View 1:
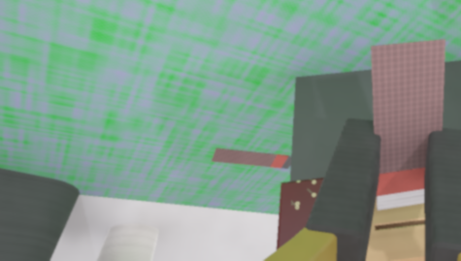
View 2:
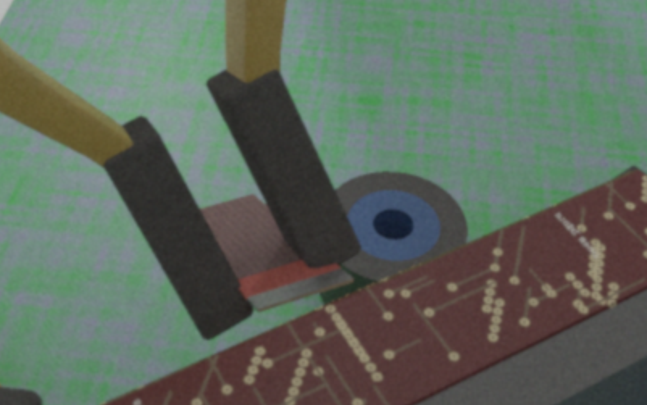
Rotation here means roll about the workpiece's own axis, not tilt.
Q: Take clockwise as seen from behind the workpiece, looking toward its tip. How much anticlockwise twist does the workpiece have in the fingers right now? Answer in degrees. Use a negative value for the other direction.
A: 17
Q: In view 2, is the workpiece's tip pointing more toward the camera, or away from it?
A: toward
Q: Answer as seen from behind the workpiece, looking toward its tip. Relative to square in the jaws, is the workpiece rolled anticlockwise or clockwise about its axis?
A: anticlockwise
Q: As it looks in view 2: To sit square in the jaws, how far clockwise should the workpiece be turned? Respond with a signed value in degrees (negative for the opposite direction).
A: -17
